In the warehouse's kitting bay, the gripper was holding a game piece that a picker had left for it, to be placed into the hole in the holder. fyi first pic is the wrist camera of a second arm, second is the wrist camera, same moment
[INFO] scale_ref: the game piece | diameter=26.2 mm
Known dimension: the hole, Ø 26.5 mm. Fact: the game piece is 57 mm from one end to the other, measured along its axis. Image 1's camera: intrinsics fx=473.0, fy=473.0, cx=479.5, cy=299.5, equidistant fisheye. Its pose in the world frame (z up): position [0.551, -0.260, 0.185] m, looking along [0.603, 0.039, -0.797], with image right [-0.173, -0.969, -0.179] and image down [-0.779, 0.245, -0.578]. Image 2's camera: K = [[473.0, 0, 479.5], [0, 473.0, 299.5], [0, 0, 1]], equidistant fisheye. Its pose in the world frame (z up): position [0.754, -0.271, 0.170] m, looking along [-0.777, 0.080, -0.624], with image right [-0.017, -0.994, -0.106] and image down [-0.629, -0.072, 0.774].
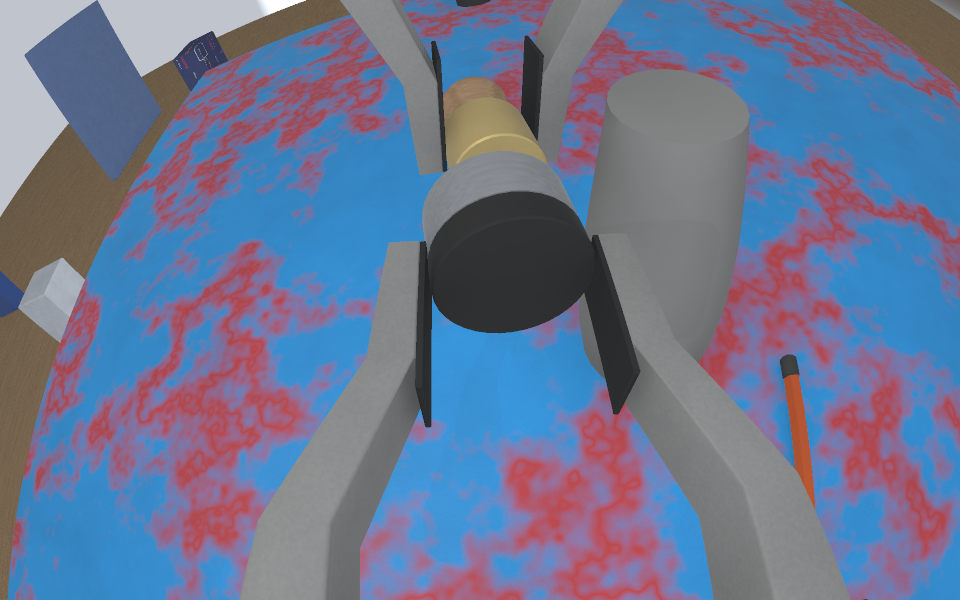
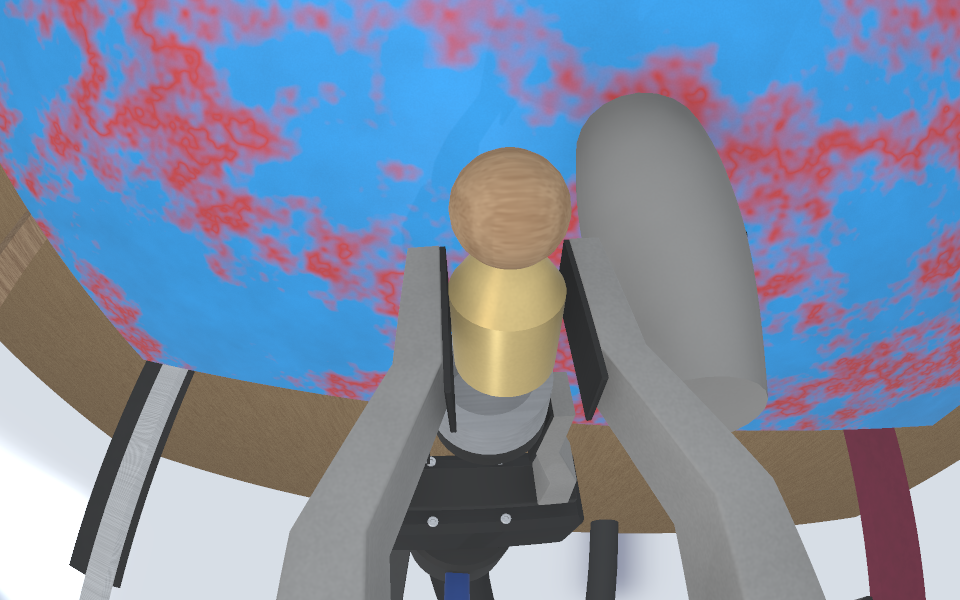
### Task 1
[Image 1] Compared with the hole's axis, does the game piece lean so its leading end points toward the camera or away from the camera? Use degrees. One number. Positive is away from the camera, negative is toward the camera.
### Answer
-3
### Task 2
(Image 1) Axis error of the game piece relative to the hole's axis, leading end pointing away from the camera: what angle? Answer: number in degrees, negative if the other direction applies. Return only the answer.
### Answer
-3
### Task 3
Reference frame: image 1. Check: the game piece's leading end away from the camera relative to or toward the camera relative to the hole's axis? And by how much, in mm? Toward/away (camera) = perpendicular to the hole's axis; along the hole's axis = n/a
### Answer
Toward, 1 mm
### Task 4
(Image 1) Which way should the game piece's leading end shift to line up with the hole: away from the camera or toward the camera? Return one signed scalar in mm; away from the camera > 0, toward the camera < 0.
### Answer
+1
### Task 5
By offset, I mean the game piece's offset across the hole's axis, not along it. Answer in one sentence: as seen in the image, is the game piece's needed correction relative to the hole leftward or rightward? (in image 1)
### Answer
Its needed correction is leftward.
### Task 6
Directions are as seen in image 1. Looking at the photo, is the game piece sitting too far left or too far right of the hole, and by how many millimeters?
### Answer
Too far right, 4 mm
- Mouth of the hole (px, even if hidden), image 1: (495, 213)
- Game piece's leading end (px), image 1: (501, 177)
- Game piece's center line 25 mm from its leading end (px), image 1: (485, 135)
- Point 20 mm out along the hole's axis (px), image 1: (481, 169)
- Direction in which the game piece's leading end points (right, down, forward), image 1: [0.16, 0.72, -0.68]
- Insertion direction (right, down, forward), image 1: [0.16, 0.75, -0.64]
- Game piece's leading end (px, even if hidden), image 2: (504, 355)
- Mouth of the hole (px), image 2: (489, 373)
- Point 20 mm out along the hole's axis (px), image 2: (489, 330)
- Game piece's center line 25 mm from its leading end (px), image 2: (507, 286)
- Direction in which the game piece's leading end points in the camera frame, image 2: [0.01, 0.70, 0.72]
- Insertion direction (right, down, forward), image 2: [0.01, 0.66, 0.75]
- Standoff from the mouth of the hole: 12 mm
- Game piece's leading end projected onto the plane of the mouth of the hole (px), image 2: (503, 379)
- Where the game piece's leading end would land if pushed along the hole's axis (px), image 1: (510, 204)
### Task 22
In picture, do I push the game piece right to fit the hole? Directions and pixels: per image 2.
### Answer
No
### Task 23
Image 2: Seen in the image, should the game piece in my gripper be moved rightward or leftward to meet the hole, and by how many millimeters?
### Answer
Leftward, 4 mm
